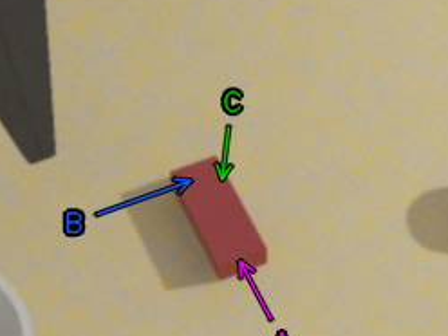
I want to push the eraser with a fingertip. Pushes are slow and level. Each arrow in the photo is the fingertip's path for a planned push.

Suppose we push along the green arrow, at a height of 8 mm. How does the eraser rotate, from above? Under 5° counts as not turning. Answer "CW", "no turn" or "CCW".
CCW
